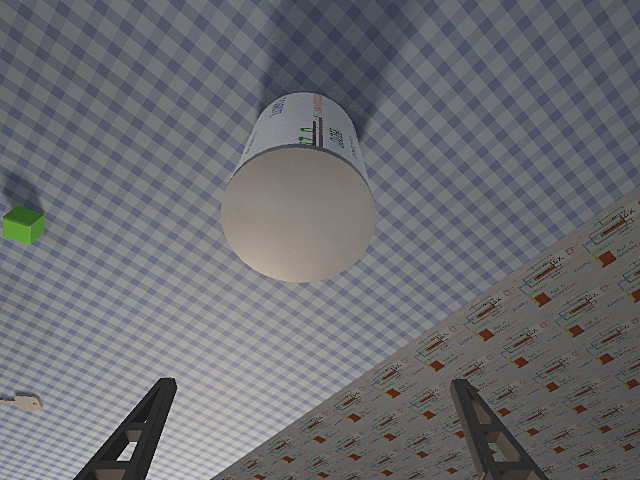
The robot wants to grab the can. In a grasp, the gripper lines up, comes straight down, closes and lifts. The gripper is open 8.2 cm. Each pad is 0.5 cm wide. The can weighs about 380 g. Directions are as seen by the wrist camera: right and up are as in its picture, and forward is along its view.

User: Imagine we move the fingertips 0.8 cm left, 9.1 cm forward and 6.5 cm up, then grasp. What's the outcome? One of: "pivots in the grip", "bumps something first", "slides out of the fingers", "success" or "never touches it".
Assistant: success

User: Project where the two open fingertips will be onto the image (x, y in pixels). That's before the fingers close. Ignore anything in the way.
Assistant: [224, 198] and [377, 199]

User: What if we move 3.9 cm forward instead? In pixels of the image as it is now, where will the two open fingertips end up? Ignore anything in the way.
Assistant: [212, 346] and [417, 348]
